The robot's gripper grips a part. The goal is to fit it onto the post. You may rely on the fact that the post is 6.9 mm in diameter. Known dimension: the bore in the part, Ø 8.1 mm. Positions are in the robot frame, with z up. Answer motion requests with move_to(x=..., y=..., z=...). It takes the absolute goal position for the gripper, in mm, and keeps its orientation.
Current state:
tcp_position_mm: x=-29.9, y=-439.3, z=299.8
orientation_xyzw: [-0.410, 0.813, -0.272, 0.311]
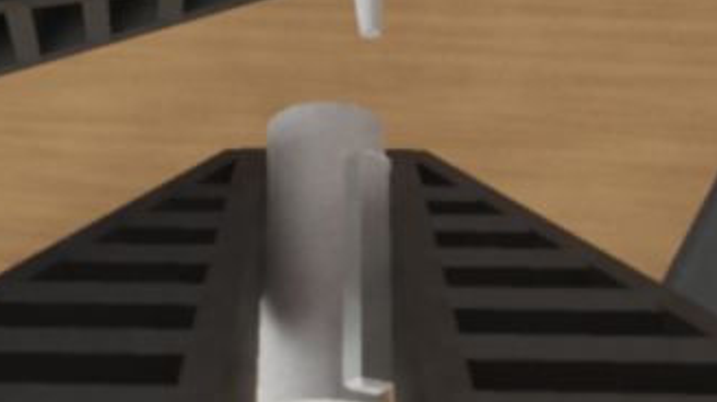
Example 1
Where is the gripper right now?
x=-29.9, y=-439.3, z=299.8
